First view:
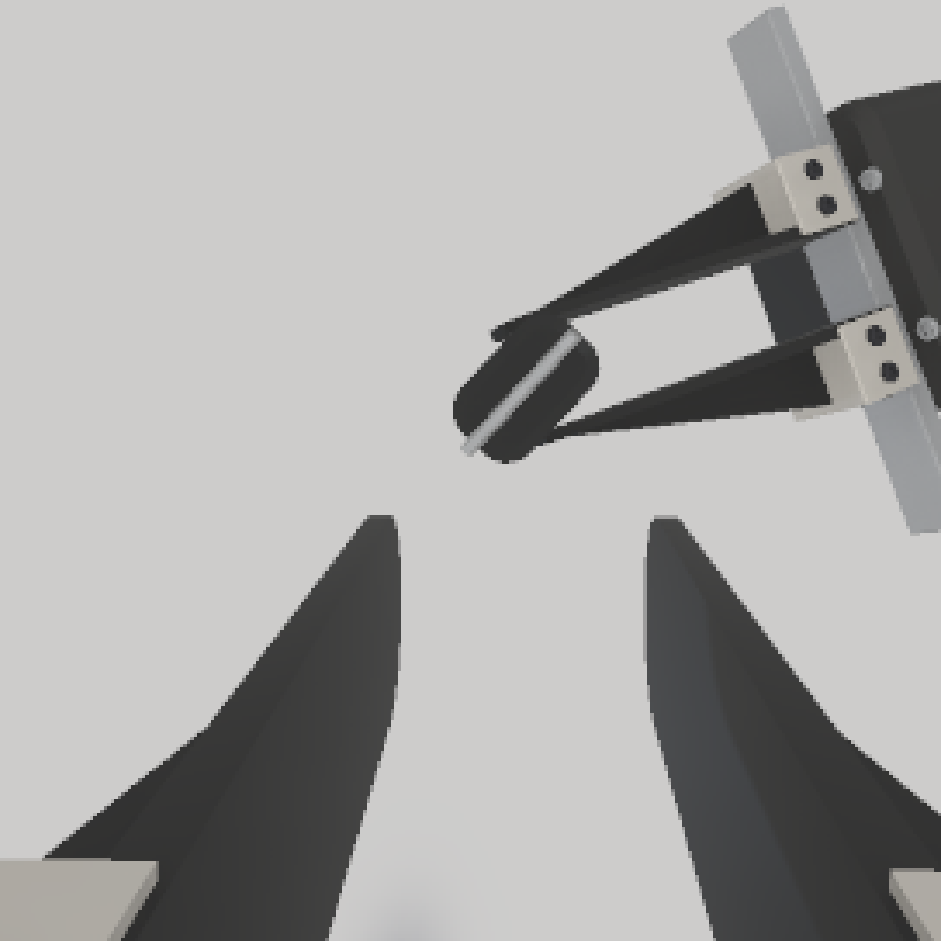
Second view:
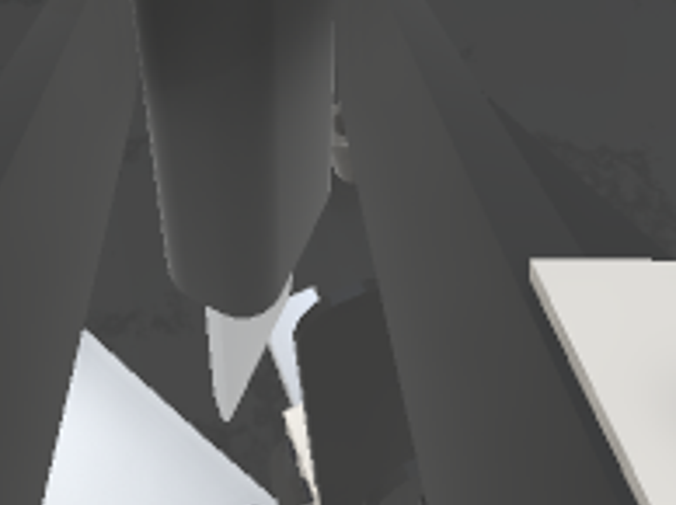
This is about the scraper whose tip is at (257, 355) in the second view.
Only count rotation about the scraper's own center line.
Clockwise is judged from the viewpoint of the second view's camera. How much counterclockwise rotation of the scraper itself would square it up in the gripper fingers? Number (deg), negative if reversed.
27.1
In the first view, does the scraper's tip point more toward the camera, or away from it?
toward
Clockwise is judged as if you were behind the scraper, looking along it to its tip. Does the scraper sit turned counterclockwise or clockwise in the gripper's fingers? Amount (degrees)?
clockwise, 27.1°
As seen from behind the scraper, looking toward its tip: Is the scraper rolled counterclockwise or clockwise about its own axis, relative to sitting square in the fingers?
clockwise
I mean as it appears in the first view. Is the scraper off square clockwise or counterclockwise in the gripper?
counterclockwise
